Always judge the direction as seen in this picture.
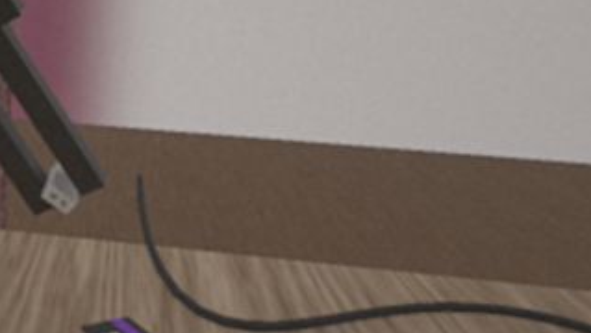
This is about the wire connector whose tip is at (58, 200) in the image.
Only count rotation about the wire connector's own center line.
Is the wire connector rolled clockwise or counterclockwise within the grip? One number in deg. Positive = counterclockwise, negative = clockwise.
25
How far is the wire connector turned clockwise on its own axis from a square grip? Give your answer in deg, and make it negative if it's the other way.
-25
